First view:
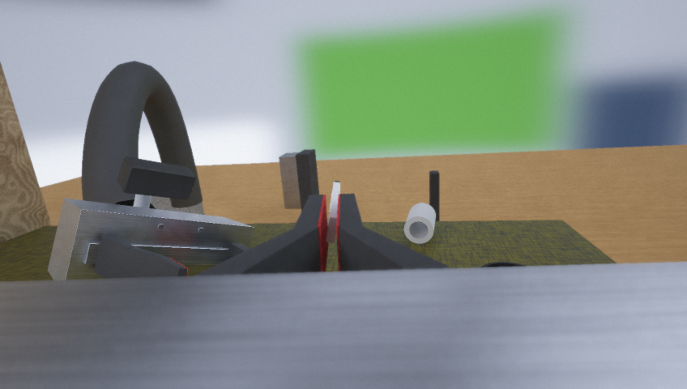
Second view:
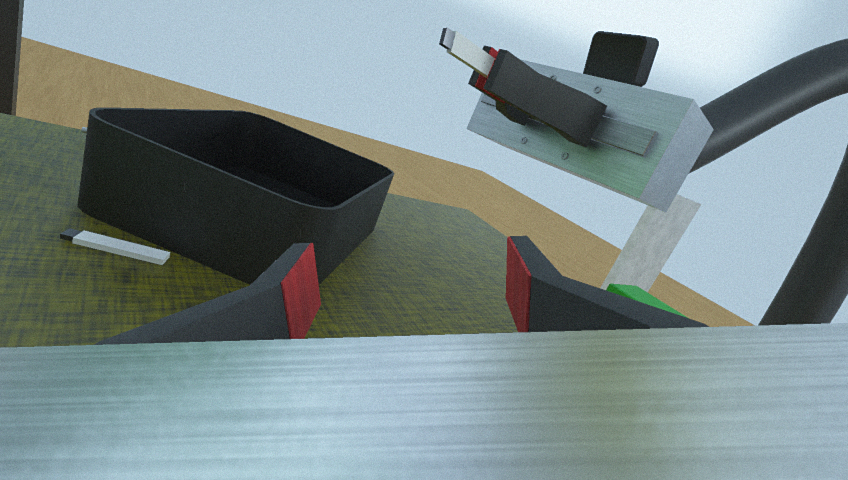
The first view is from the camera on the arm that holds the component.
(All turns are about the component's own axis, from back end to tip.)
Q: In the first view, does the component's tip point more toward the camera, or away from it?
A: Away

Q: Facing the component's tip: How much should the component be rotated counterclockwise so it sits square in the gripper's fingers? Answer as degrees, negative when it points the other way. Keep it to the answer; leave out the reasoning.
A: -11

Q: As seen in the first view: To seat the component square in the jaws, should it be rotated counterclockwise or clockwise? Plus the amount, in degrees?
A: Counterclockwise, 11 degrees

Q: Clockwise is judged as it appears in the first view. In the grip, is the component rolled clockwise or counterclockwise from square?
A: Clockwise
